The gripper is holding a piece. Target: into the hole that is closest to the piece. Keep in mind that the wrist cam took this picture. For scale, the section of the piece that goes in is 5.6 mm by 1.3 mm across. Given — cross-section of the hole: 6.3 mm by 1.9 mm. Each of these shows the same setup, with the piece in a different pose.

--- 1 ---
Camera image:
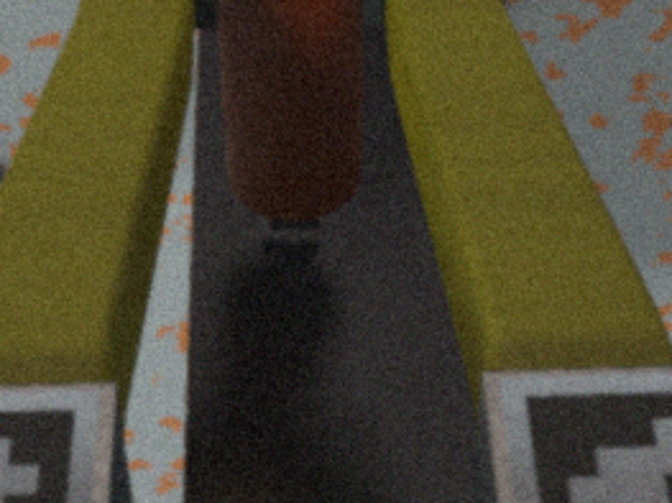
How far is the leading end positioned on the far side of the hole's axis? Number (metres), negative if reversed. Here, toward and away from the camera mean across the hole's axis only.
0.0012
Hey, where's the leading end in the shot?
[295, 225]
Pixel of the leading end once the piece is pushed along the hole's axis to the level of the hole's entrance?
[294, 238]

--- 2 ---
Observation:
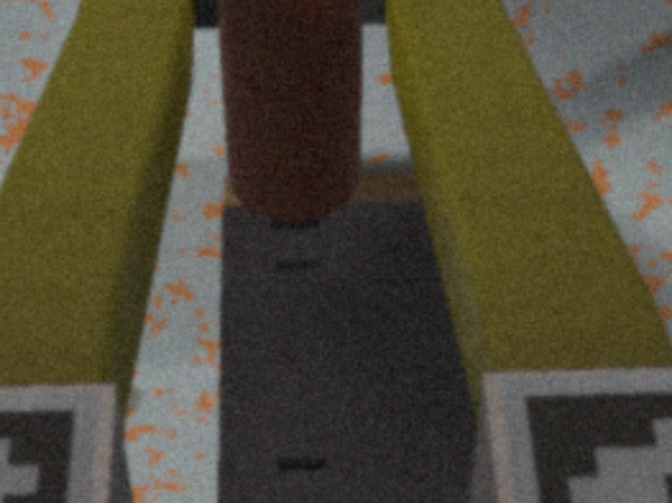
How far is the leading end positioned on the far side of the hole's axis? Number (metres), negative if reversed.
0.0000
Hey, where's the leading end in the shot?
[295, 225]
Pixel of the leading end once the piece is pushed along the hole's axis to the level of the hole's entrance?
[302, 463]

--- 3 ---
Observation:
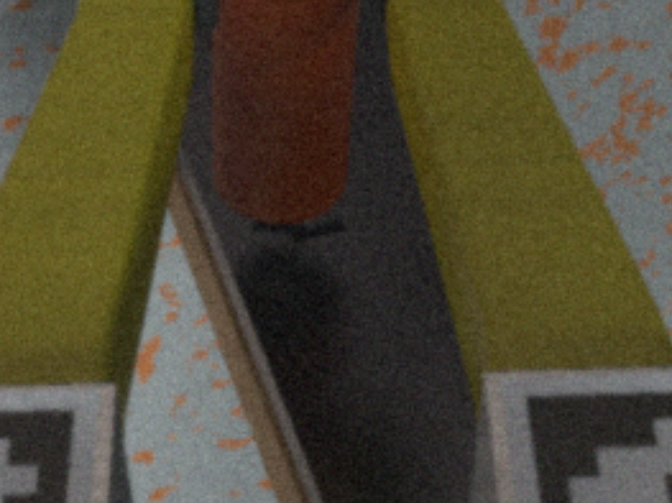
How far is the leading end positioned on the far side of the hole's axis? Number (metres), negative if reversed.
-0.0013
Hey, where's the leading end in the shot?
[278, 229]
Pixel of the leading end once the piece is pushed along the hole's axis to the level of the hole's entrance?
[278, 239]

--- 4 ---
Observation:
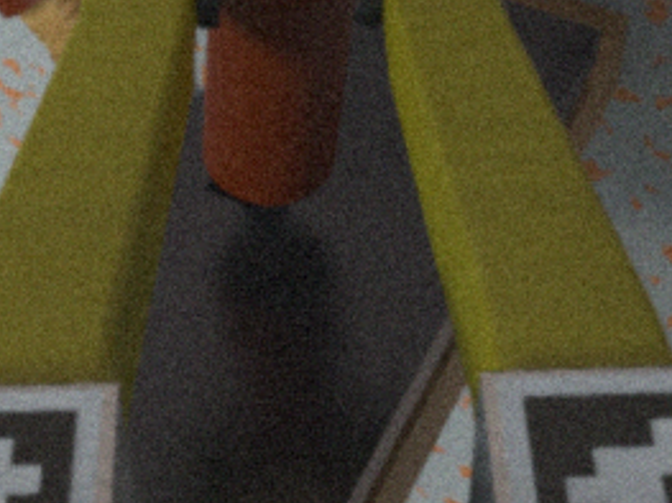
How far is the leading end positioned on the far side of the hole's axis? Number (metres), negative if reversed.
-0.0024
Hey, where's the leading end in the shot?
[265, 202]
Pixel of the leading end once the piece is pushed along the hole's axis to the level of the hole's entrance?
[265, 207]
